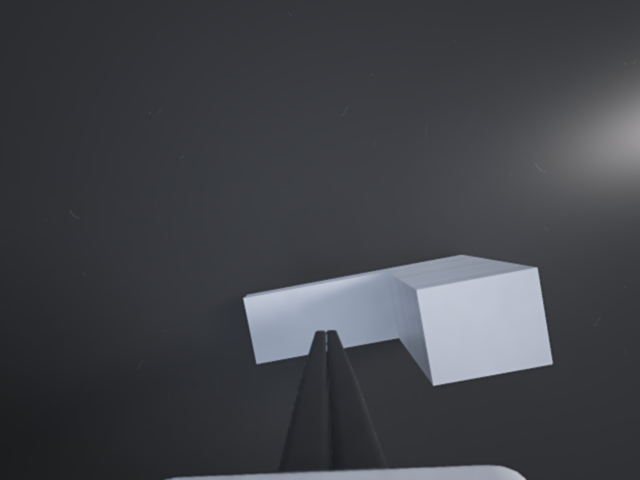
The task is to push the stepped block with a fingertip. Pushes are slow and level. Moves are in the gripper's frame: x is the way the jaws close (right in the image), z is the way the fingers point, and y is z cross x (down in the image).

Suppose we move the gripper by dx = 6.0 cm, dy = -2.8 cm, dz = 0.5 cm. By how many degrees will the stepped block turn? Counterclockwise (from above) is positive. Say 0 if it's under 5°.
-13

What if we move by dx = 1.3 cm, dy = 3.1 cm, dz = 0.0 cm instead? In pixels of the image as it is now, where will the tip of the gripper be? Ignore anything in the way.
(351, 387)

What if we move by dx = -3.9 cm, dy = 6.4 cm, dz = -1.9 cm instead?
(255, 477)
